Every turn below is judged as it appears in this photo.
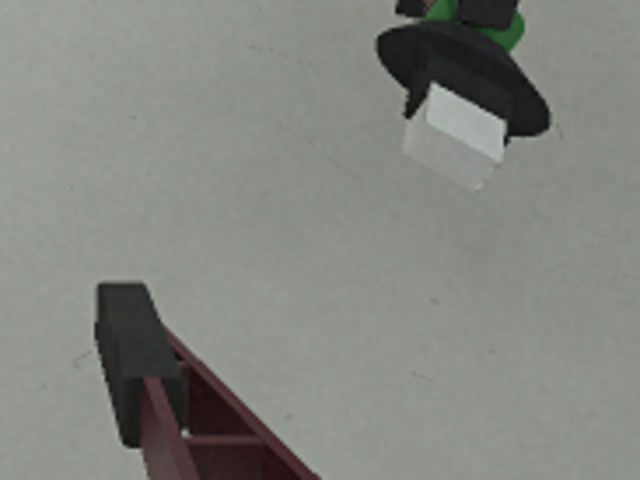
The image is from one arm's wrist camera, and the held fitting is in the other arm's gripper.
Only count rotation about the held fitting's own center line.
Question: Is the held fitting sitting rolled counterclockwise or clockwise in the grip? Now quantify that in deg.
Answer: clockwise, 16.9 deg

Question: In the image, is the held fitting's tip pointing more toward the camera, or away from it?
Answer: toward
